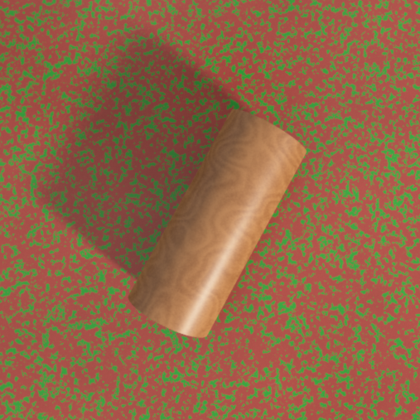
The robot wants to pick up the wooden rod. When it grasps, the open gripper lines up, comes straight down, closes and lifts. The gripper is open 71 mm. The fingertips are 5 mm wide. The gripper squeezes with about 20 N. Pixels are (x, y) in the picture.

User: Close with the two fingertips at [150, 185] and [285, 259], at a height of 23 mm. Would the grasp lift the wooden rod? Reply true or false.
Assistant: true
